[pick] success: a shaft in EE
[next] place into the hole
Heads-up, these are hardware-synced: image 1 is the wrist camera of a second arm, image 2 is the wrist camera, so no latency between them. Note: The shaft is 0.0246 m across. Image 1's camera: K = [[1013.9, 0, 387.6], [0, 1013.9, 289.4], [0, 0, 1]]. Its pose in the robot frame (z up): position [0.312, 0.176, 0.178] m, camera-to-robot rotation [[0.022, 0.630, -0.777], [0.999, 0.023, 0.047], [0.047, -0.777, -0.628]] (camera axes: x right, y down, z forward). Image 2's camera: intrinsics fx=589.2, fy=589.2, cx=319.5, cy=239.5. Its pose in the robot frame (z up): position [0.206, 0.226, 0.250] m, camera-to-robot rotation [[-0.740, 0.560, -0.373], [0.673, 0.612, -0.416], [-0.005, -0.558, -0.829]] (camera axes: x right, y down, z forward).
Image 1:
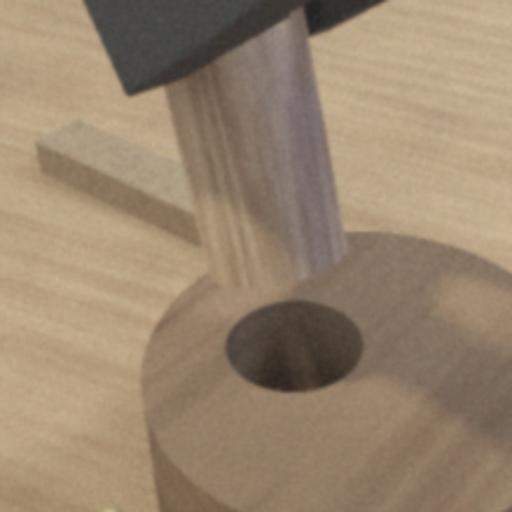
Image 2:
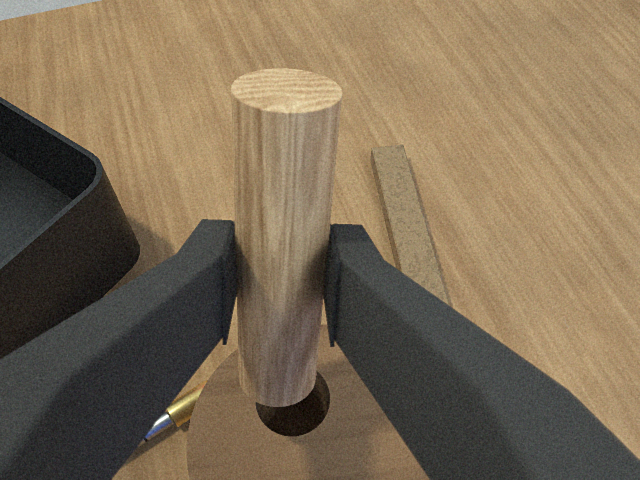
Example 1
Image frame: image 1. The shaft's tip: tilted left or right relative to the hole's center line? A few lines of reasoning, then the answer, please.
Tip at (278, 259)
30 mm back along its center line: (242, 90)
If it were straight, that would be at (274, 106)
The difference has a component of 33.3 px left
At about 6.29 px/mm, that's 33.3 / 6.29 = 5.3 mm
Its top leans asin(5.3 / 30) = 10° that way, so its tip points right
So: right
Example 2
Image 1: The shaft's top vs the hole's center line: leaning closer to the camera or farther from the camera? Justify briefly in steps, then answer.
If it were straight, the shaft would be seen about 53° from end-on
It's seen about 70° from end-on
Its top leans 70 - 53 = 17° farther from the camera, so its tip points closer to the camera
So: farther
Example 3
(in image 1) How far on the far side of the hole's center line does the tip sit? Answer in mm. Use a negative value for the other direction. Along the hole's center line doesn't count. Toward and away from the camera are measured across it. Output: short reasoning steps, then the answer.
Image 1: tip at (278, 259), hole at (294, 344)
Image 2: tip at (277, 375), hole at (292, 398)
Let g be the gap along the axis, d the offset away from image 1's camera, and s the offset to the right in image 1
s ≈ -2.7 mm
In image 1 it looks 15.0 mm out along the axis: 0.74 g + 0.67 d + 0.01 s = 15.0
In image 2 it looks -3.8 mm across the axis (right is positive): 0.79 d + 0.61 s = -3.8
Solving: g = 22.8 mm, d = -2.7 mm
So: -2.7
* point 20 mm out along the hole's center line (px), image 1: (293, 261)
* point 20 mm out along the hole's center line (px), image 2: (290, 377)
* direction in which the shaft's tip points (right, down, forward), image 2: [-0.06, 0.80, 0.60]
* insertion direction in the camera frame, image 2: [0.00, 0.56, 0.83]
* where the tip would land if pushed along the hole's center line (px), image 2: (281, 398)
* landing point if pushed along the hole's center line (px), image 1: (281, 354)
